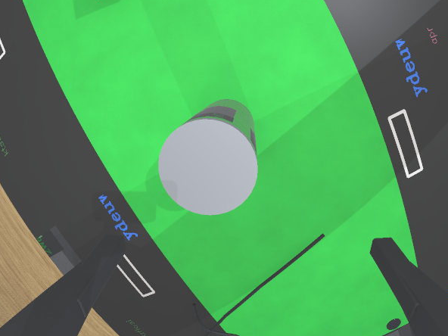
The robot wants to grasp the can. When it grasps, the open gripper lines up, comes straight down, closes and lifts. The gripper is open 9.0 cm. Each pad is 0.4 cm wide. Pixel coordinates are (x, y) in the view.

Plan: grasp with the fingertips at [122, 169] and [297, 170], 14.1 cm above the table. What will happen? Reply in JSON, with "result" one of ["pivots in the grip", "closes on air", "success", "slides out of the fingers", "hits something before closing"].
{"result": "closes on air"}
